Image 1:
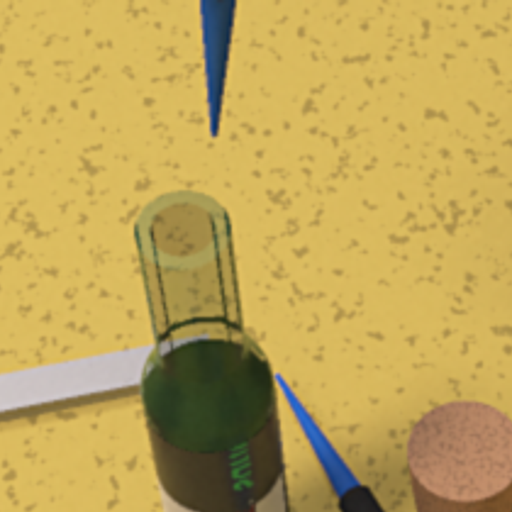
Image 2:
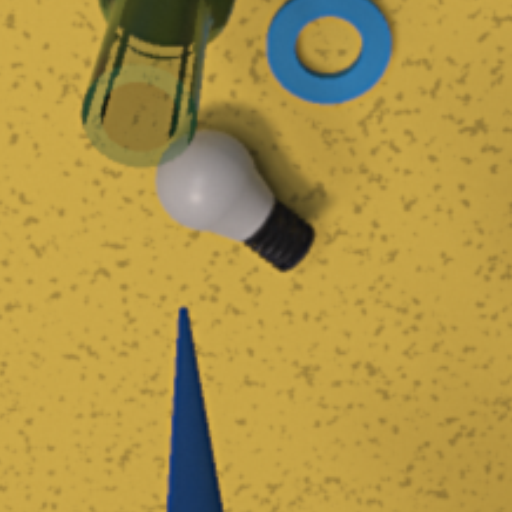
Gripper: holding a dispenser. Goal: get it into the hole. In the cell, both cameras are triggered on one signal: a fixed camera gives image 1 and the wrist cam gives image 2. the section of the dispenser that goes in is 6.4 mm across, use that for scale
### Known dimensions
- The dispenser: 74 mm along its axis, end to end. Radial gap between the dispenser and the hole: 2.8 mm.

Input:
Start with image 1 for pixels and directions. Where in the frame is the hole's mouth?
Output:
(182, 229)
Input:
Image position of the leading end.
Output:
(214, 134)
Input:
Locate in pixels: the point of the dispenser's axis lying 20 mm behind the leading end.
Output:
(216, 58)
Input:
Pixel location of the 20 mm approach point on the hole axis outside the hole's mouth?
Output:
(172, 163)
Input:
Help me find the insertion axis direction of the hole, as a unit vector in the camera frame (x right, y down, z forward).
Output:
[-0.01, 0.46, 0.89]
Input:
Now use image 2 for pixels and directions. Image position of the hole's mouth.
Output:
(139, 117)
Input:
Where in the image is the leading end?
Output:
(183, 310)
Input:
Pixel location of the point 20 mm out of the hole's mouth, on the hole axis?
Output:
(125, 183)
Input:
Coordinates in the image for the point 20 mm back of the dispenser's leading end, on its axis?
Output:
(189, 419)
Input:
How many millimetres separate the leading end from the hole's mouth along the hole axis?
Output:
38.1 mm
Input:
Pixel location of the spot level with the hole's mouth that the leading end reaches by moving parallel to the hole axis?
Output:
(199, 162)
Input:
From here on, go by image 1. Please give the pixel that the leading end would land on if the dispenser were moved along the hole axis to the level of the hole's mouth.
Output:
(231, 263)
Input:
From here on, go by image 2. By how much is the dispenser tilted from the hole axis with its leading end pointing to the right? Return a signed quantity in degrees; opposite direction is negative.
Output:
-6
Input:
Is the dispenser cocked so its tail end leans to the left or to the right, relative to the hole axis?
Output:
Right
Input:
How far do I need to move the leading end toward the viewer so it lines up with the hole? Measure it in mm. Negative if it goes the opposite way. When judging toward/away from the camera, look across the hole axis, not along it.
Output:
+6.3
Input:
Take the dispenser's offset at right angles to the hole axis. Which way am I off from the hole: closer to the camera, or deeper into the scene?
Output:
Deeper into the scene.
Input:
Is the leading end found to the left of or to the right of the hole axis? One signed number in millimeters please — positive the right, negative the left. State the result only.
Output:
+10.2
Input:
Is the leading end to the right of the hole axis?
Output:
Yes
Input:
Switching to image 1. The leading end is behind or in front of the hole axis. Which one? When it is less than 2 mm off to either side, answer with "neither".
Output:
In front
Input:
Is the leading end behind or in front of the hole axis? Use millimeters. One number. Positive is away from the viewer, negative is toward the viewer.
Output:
-9.0
